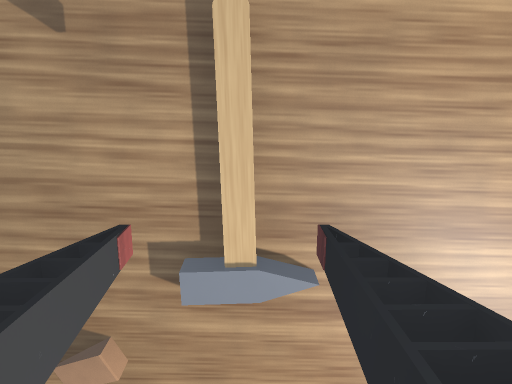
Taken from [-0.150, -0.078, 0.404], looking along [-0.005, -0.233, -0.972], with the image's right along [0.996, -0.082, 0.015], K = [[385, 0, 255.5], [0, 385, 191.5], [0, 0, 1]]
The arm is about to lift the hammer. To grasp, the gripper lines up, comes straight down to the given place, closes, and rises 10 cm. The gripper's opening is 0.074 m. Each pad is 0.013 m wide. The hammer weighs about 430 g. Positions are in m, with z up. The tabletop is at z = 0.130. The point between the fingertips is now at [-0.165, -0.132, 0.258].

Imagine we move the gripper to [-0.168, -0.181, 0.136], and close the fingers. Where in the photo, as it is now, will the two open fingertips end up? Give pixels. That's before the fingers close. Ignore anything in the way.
[187, 244] and [288, 244]

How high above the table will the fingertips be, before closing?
0.006 m

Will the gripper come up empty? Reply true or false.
false

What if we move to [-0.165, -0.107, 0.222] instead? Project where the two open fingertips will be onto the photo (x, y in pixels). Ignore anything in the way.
[146, 163] and [301, 163]

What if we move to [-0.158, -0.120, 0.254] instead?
[145, 206] and [329, 206]

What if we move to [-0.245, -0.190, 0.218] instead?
[23, 328] and [161, 327]
